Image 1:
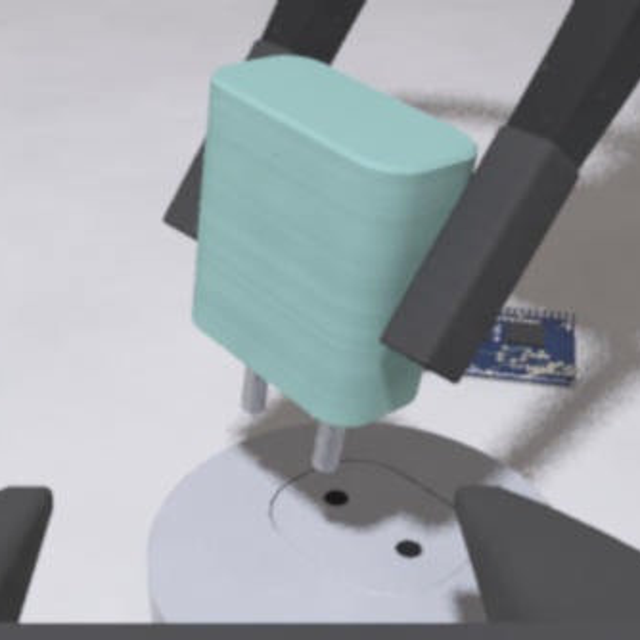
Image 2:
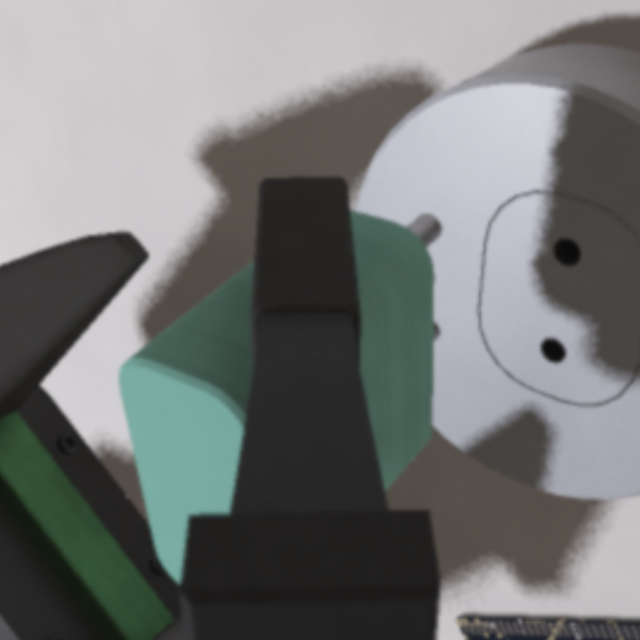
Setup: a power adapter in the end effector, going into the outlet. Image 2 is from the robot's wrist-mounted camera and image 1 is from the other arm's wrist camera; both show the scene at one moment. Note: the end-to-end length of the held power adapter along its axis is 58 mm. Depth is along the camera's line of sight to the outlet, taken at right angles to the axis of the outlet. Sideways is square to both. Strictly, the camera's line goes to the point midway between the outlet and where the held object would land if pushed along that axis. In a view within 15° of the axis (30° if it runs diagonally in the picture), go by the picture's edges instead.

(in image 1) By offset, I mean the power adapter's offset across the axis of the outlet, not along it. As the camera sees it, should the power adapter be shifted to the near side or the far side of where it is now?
the far side
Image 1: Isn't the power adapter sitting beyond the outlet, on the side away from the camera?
No
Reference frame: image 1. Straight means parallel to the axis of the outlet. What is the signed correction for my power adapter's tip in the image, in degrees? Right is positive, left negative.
6°
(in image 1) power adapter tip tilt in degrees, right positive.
-6
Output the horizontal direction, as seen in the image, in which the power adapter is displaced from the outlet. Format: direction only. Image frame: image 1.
left
